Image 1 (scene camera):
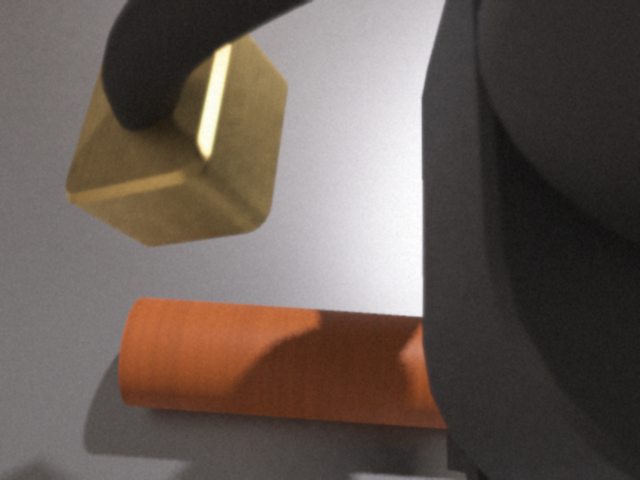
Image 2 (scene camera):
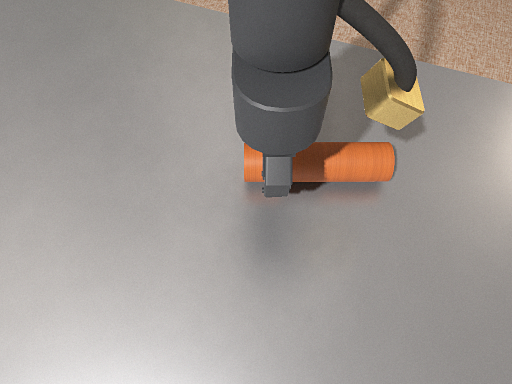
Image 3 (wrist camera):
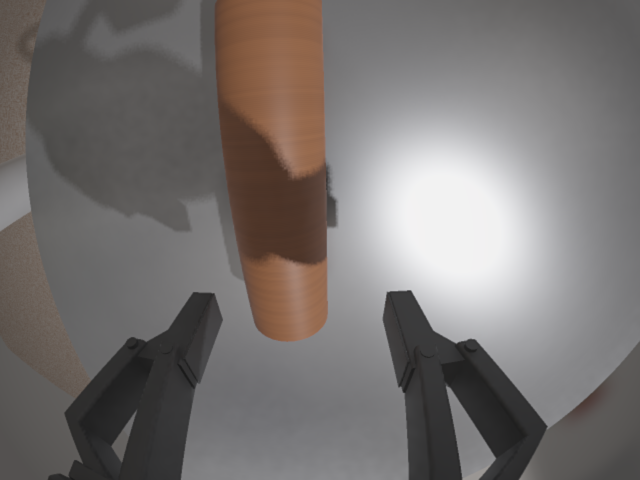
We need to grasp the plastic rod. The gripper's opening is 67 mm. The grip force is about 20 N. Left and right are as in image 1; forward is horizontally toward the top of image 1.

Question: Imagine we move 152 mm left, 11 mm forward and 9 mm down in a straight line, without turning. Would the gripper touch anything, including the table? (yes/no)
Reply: no
